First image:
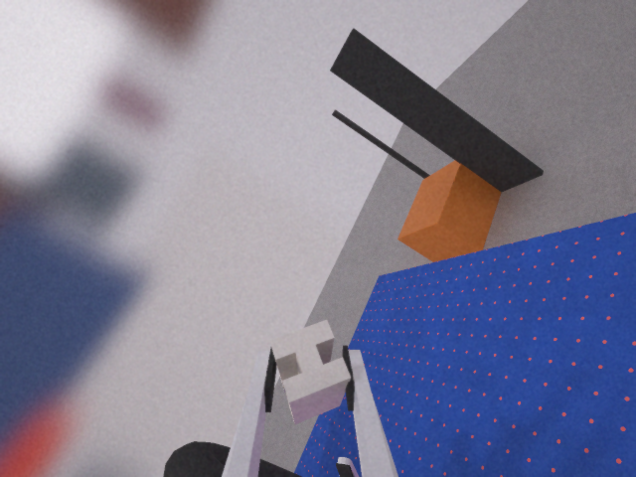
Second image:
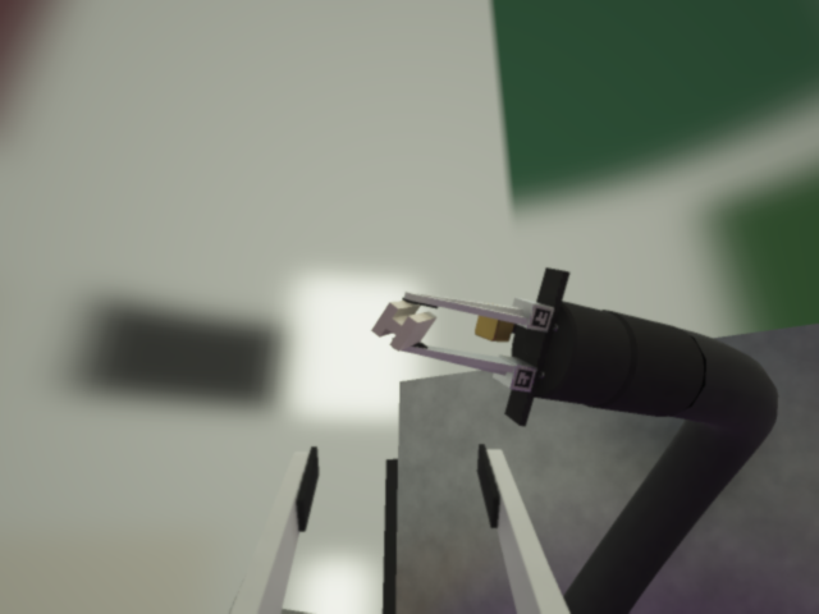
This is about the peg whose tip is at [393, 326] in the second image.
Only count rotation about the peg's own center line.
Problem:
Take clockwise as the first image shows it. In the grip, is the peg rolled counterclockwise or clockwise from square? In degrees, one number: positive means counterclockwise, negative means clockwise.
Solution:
19.9

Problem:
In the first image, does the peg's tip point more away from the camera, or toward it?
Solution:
away

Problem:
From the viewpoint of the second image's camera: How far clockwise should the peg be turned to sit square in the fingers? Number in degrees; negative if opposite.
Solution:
-19.9
